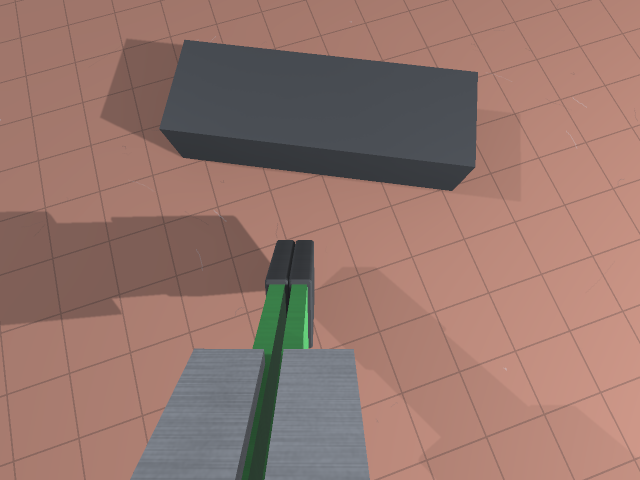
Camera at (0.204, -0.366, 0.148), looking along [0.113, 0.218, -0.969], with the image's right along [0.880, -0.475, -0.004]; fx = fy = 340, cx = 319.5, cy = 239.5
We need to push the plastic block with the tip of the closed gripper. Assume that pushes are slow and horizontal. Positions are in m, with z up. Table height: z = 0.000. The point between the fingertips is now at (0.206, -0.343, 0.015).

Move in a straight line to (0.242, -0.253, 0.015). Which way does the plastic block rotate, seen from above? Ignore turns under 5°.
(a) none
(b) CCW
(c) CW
c
